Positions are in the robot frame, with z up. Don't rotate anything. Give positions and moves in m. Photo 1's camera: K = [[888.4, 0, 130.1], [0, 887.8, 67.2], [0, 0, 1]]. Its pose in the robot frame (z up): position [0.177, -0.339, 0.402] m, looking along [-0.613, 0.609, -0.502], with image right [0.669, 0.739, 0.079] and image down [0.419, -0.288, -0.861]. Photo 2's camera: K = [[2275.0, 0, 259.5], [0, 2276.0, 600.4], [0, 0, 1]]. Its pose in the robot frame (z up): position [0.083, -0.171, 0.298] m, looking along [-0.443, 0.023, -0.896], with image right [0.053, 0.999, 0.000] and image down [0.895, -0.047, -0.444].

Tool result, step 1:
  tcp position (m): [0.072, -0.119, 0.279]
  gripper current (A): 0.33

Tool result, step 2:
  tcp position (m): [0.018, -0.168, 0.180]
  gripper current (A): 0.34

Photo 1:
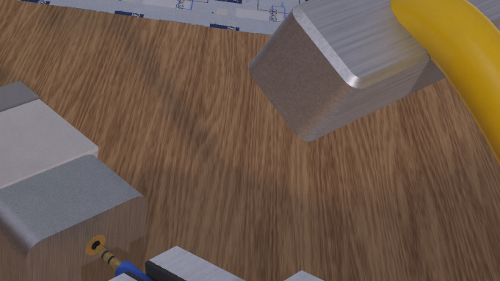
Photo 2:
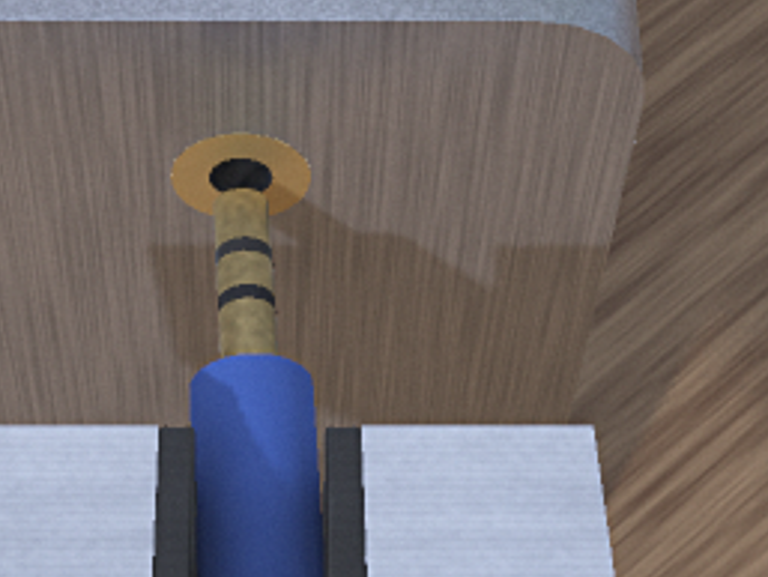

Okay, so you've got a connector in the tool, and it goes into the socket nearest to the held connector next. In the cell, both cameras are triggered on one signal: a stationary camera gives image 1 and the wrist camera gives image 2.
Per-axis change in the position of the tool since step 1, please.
[-0.054, -0.049, -0.099]
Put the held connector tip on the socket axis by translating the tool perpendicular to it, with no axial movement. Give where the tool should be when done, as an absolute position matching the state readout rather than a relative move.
[0.018, -0.168, 0.181]
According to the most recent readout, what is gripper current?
0.34 A
